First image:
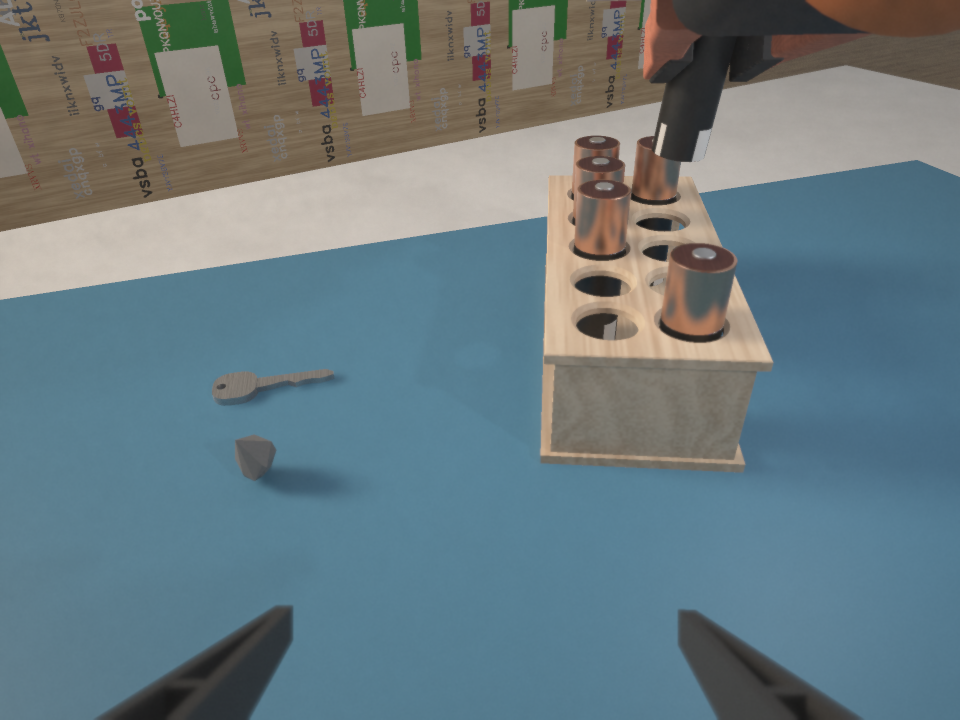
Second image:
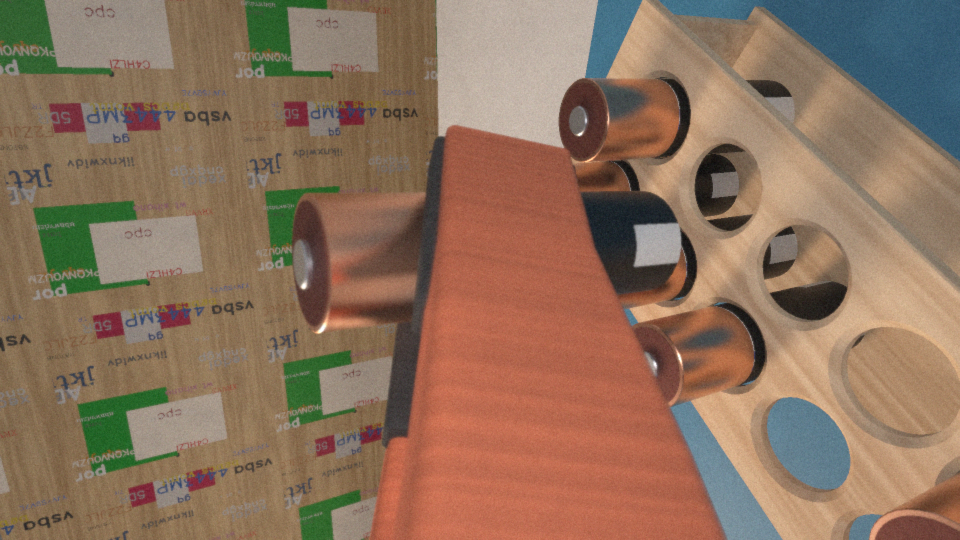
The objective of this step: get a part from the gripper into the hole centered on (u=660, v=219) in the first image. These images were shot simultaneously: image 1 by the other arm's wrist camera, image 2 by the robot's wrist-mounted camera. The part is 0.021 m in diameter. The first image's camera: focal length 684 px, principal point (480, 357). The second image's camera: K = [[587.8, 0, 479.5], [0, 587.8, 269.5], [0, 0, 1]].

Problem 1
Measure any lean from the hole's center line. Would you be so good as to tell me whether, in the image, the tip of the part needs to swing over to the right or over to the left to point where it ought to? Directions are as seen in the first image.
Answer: It needs to swing 5° over to the right.
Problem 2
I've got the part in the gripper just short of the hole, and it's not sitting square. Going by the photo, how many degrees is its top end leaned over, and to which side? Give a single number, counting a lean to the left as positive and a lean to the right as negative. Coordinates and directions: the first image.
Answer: -5°
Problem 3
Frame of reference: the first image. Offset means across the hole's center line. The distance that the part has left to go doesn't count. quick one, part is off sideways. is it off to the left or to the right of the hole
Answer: to the right
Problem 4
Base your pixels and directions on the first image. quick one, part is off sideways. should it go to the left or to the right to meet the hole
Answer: to the left
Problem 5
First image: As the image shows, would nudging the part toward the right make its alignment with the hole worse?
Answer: Yes
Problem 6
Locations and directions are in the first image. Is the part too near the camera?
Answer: Yes
